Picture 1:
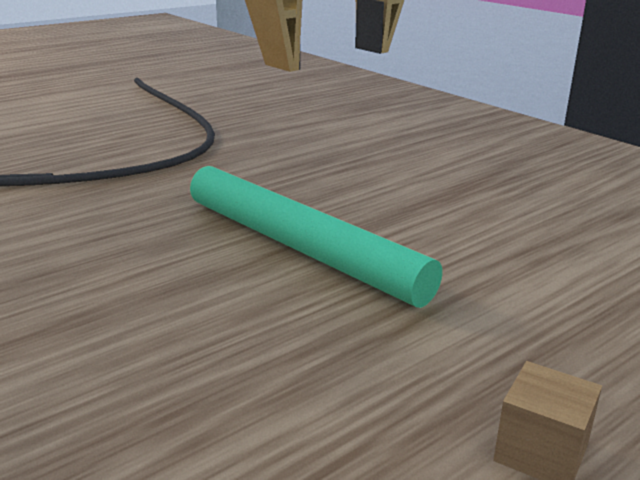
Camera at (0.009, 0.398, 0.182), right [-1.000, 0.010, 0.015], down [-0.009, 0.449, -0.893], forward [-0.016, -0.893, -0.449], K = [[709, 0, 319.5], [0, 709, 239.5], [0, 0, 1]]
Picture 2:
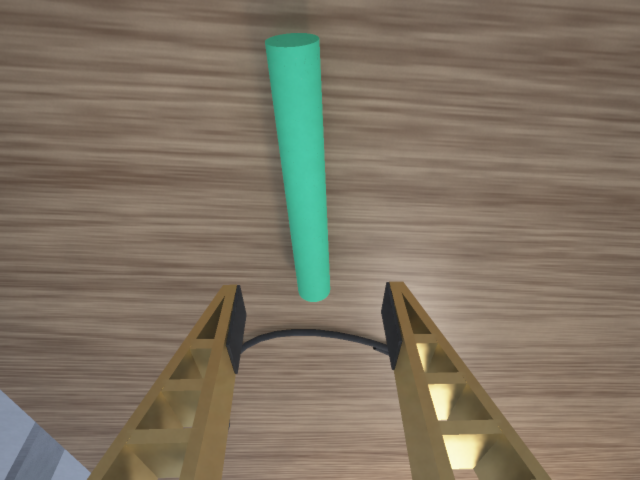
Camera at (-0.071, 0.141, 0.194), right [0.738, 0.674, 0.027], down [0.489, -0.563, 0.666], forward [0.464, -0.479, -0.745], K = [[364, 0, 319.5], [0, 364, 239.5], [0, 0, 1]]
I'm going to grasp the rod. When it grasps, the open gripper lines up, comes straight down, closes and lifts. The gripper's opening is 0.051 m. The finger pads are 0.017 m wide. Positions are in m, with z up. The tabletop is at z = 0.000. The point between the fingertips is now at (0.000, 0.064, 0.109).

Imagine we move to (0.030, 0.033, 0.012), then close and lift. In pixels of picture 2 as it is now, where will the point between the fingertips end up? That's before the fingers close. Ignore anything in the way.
(314, 222)

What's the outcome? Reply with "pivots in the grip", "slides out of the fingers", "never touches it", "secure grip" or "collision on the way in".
secure grip

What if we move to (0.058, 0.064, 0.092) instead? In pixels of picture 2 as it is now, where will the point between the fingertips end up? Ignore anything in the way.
(404, 320)

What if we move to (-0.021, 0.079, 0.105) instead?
(295, 239)

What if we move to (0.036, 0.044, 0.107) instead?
(345, 349)

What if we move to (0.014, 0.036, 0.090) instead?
(295, 307)

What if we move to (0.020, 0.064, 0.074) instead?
(345, 256)

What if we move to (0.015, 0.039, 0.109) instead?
(302, 342)

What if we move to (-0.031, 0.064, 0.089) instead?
(250, 219)
